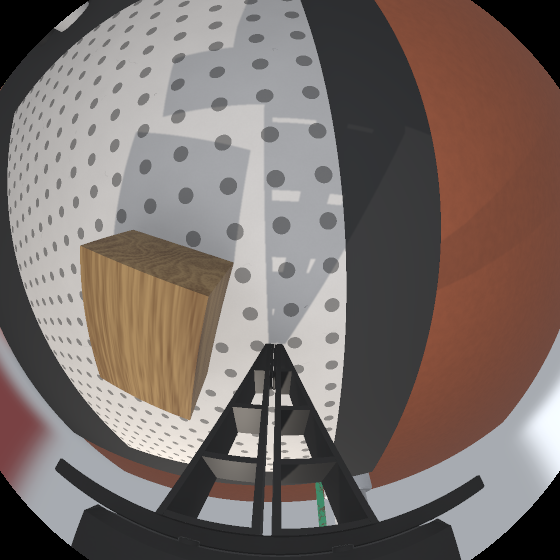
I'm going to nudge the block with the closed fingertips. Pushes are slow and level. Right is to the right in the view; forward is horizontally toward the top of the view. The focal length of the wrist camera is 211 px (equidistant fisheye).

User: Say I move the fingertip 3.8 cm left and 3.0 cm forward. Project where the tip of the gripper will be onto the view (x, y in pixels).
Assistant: [197, 303]

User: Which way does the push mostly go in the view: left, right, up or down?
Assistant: left

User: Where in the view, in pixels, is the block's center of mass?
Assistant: [152, 328]

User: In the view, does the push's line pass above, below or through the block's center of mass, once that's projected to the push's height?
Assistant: Above it

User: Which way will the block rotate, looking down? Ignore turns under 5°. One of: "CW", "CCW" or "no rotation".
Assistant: CCW
